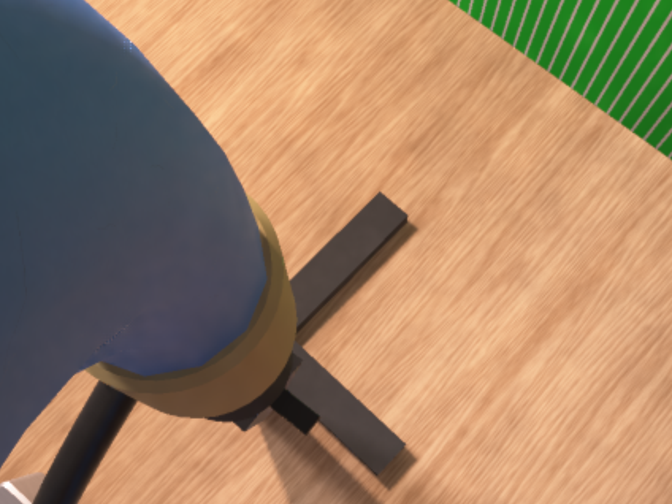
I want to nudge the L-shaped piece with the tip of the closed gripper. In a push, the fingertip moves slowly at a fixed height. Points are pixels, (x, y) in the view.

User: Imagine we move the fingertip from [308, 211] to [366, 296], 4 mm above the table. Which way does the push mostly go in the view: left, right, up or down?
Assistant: down

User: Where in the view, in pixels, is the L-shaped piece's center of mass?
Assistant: [326, 329]

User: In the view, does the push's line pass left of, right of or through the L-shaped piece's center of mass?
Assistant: Right of it

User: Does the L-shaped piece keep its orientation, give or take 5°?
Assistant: No.
